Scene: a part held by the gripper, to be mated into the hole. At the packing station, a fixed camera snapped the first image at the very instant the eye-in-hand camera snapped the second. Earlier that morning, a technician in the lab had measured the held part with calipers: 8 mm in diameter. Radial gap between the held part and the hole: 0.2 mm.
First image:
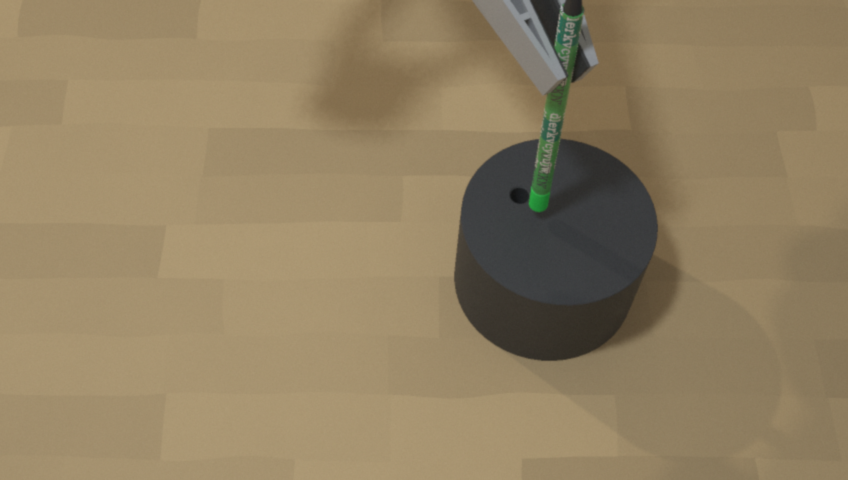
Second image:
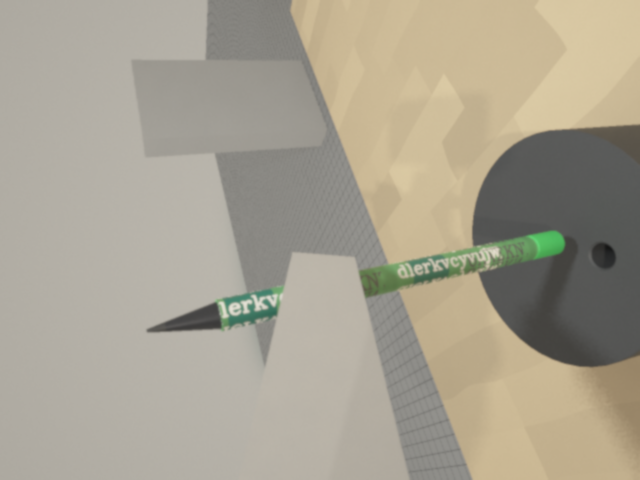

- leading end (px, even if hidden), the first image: (538, 205)
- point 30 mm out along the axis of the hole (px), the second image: (531, 270)
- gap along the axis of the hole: 7 mm
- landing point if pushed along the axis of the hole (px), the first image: (536, 214)
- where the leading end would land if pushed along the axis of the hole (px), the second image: (571, 239)
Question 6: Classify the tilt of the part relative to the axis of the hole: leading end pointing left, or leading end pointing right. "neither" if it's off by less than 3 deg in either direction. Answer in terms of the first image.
neither
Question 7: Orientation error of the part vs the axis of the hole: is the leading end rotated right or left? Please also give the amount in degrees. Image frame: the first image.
1 deg right
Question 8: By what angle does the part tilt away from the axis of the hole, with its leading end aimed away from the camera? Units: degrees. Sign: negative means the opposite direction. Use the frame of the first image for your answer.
-2
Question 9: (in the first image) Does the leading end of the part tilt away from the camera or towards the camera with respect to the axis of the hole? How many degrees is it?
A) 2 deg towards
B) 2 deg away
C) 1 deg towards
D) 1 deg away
A
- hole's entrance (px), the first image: (519, 195)
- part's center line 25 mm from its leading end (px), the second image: (500, 254)
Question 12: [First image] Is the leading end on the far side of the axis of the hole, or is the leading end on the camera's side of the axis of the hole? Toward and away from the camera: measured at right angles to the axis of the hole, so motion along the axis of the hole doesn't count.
camera's side
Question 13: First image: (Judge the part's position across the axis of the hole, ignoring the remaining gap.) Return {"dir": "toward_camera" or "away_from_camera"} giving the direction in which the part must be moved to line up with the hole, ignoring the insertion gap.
{"dir": "away_from_camera"}
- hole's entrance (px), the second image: (601, 256)
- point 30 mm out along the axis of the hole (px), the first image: (527, 155)
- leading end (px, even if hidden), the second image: (556, 242)
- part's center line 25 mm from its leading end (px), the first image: (544, 170)
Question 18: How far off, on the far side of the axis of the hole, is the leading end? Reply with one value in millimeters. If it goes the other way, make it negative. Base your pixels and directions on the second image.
9
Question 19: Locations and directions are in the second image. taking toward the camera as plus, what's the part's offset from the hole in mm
-9 mm
